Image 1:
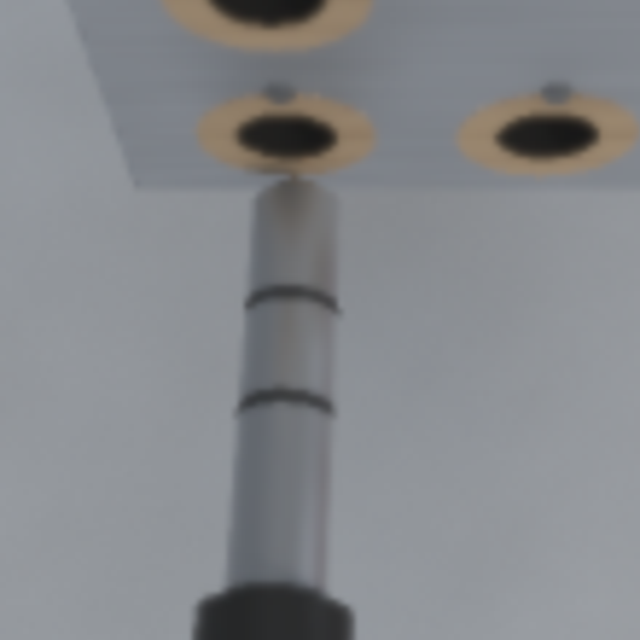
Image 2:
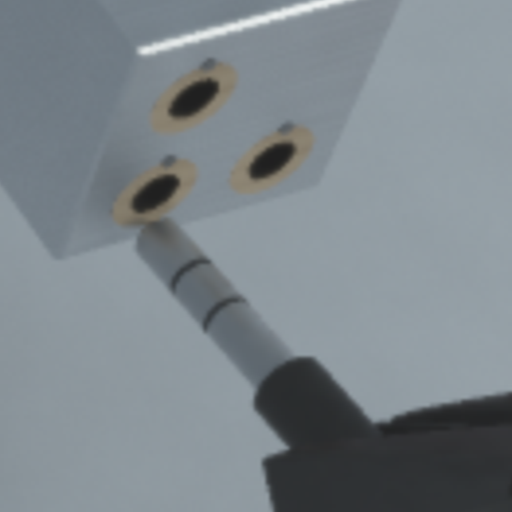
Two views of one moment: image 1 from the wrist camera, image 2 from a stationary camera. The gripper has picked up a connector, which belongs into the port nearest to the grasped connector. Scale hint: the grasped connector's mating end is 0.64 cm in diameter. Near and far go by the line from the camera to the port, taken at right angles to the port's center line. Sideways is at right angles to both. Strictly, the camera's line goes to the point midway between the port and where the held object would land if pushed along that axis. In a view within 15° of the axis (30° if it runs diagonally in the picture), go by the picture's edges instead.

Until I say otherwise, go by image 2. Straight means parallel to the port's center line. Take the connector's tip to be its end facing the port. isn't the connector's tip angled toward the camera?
no

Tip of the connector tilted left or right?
Left

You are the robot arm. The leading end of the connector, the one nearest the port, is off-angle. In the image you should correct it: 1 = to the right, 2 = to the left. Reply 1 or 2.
1

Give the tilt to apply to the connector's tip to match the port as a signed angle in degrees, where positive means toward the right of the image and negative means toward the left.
+4°

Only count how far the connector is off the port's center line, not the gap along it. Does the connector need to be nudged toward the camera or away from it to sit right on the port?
Toward it

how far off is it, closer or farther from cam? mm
farther, 5.1 mm

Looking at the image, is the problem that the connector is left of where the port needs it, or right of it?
It's left of it.
